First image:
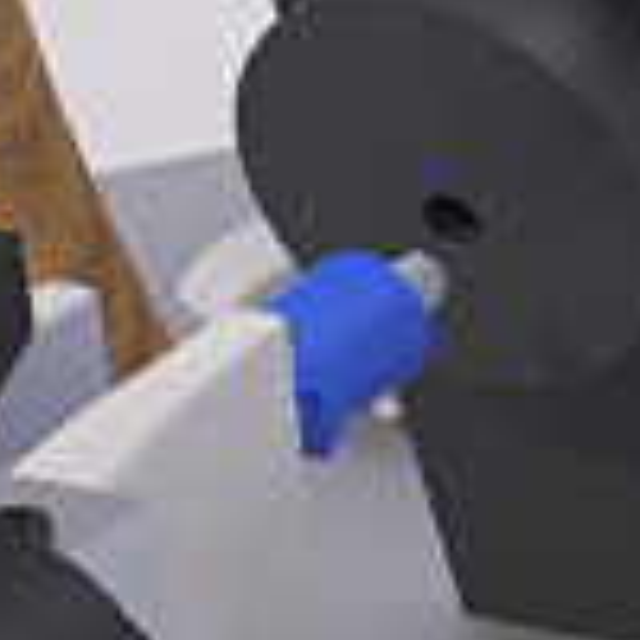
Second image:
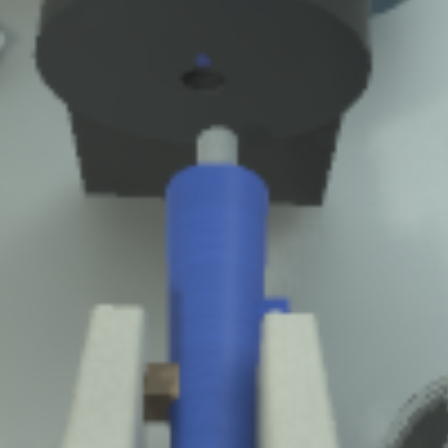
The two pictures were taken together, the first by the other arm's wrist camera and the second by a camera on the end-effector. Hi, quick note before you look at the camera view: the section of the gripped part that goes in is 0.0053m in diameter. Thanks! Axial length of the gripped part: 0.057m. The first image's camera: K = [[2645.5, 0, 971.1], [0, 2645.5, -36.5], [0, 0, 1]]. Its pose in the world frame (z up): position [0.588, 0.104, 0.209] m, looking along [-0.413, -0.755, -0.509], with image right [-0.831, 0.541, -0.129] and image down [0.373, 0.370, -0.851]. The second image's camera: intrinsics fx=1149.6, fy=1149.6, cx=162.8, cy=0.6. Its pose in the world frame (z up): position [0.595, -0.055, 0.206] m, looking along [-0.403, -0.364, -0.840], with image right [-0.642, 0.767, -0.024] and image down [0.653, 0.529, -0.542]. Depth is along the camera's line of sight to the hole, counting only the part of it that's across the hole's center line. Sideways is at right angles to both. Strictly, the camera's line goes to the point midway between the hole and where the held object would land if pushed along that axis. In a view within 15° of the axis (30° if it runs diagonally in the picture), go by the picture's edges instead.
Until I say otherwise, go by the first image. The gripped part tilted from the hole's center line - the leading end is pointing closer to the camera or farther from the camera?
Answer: farther

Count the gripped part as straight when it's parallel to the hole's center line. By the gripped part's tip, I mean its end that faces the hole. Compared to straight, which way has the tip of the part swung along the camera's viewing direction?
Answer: Away from the camera

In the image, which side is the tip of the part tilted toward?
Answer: Right

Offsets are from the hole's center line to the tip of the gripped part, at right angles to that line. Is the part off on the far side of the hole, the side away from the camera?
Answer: No

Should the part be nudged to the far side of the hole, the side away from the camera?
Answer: Yes

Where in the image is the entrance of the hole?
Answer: (451,222)

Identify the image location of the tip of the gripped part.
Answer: (422,279)

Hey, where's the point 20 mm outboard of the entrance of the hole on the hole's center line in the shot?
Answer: (338,356)

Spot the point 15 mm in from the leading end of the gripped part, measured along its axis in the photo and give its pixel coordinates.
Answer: (329,346)

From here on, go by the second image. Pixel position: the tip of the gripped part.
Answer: (217,140)

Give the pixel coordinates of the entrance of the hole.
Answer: (203,81)

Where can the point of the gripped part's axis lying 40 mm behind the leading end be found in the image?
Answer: (213,424)

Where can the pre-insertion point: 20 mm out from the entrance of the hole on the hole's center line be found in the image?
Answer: (196,218)

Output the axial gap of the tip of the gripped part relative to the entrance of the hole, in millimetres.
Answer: 9 mm

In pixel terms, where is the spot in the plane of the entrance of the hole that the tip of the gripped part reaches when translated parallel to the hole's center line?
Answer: (220,80)

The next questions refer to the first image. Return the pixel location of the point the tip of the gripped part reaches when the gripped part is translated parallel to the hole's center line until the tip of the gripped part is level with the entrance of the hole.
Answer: (472,220)
